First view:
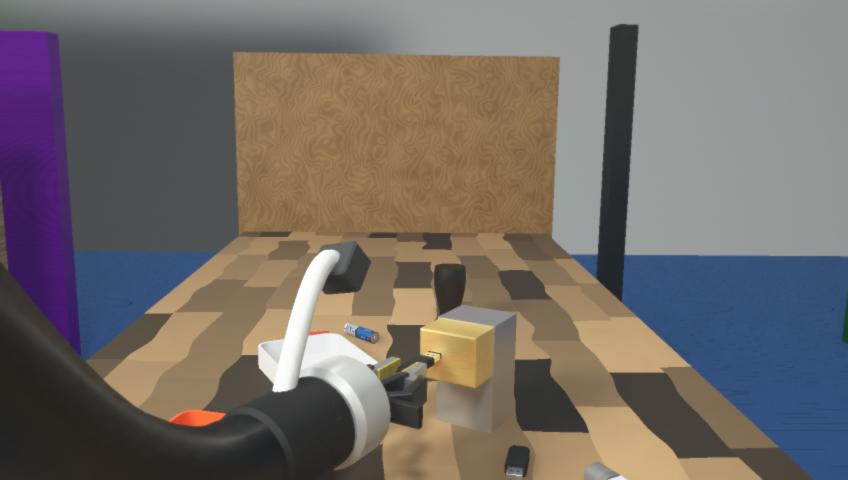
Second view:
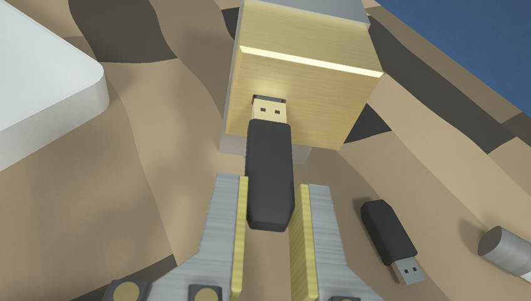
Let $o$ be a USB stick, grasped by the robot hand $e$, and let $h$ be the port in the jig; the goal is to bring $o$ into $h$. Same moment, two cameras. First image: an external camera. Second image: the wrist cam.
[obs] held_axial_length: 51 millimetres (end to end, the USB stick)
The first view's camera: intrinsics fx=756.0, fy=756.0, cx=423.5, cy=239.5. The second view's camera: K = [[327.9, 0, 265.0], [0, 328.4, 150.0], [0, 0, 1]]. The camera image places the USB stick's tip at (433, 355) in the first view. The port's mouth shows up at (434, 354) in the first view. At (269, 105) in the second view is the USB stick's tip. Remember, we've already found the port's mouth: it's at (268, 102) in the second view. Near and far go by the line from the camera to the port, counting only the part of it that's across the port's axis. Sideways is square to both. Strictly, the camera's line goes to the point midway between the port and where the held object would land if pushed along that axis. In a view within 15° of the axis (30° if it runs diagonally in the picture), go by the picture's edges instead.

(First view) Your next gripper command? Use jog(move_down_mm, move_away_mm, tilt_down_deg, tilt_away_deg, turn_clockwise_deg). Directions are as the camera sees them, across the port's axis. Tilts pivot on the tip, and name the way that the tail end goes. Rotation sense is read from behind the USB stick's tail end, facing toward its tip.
jog(-0.2, 0.1, 0, 0, 0)
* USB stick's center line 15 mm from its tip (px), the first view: (424, 360)
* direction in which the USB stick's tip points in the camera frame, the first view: [0.49, -0.15, 0.86]
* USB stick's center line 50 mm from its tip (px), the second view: (268, 224)
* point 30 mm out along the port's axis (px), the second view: (268, 163)
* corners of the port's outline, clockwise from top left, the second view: (253, 94), (286, 99), (283, 109), (250, 104)
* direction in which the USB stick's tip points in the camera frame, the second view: [0.01, -0.75, 0.66]
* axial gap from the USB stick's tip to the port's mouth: 1.5 mm
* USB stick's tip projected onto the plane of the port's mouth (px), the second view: (269, 102)
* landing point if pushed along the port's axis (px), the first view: (434, 355)
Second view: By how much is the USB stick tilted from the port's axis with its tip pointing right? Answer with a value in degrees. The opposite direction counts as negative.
0
